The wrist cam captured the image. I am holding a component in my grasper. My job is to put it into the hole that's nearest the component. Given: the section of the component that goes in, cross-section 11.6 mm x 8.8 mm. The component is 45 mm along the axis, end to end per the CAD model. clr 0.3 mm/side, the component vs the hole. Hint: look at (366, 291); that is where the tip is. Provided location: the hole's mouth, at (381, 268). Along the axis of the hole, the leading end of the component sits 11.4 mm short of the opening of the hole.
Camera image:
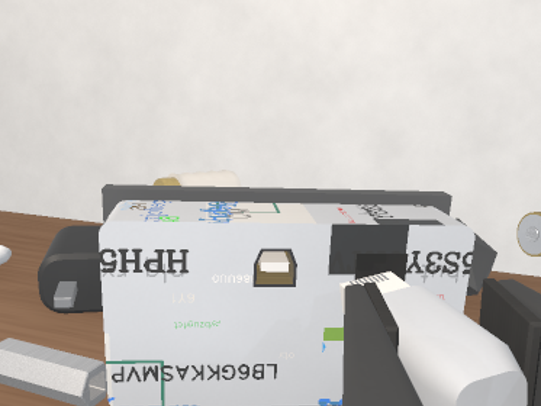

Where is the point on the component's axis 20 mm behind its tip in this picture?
(409, 330)

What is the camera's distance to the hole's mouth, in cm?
13.3 cm

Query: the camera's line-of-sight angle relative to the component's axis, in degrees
32

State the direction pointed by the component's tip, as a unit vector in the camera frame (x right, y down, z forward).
[-0.25, -0.31, 0.92]

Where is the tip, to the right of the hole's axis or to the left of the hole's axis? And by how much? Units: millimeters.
6.6 mm left

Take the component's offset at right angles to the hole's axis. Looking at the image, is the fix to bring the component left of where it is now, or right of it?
The fix is to bring it right.

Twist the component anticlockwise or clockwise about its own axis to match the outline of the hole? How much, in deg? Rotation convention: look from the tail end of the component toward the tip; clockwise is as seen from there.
11° clockwise

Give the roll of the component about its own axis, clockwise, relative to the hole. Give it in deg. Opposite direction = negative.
-11

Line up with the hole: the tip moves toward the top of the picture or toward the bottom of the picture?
up

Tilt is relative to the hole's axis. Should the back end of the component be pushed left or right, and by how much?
Left, 8°

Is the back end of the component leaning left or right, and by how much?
Right, 8°
